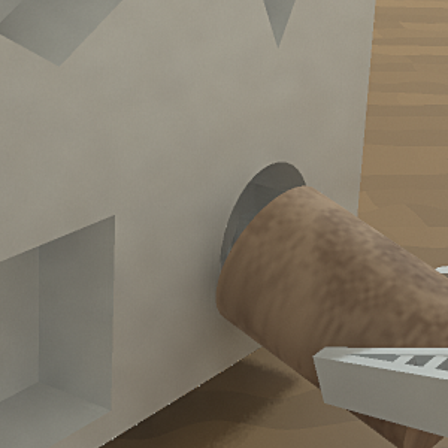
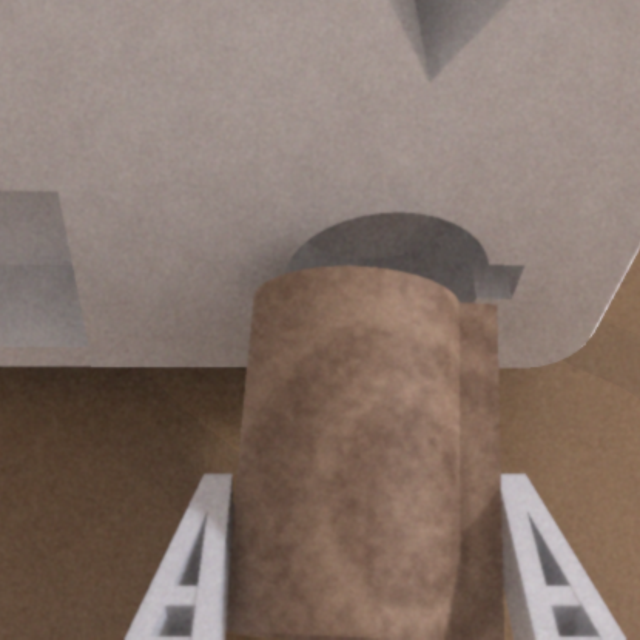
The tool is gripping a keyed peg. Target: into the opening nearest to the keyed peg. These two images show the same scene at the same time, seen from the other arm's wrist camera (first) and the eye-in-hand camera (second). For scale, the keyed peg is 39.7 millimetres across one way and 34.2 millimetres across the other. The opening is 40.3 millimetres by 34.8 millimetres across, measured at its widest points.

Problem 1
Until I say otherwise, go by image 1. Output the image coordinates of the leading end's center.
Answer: (271, 253)
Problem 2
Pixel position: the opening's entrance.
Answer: (266, 237)
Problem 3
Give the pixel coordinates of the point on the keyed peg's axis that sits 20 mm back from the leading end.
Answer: (340, 303)
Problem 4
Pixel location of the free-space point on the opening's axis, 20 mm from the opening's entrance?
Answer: (343, 261)
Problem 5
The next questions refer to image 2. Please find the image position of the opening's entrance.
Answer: (385, 280)
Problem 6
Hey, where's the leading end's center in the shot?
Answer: (355, 306)
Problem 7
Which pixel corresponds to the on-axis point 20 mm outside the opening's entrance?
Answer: (397, 382)
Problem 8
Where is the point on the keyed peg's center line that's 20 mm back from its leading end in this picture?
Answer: (350, 425)
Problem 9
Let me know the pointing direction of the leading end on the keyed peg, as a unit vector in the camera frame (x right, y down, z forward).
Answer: [0.06, -0.92, 0.39]
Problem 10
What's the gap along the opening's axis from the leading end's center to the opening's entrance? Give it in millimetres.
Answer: 5 mm
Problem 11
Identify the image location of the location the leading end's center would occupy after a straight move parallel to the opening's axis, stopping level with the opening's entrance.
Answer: (353, 283)
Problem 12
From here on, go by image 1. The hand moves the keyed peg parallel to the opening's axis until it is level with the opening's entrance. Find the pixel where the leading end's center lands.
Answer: (252, 247)
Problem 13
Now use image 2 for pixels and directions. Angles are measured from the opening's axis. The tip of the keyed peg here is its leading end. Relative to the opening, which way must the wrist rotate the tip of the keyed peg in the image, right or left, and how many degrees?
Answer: Left, 7 degrees
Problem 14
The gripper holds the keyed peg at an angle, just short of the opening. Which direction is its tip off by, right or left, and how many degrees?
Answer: Right, 7 degrees
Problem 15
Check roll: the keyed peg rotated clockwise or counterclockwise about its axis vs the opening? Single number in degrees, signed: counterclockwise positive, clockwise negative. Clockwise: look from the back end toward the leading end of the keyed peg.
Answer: 4
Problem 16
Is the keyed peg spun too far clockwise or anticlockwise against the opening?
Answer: anticlockwise
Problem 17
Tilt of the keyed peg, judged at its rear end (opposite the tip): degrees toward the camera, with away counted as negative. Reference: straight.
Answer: -15°
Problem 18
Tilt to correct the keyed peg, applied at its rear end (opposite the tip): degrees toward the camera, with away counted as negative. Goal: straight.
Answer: 15°
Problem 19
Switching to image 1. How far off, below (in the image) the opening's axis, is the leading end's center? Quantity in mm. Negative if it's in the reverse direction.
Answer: 3
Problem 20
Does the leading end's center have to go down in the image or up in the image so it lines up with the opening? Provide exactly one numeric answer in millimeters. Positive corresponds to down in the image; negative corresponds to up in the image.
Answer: -3
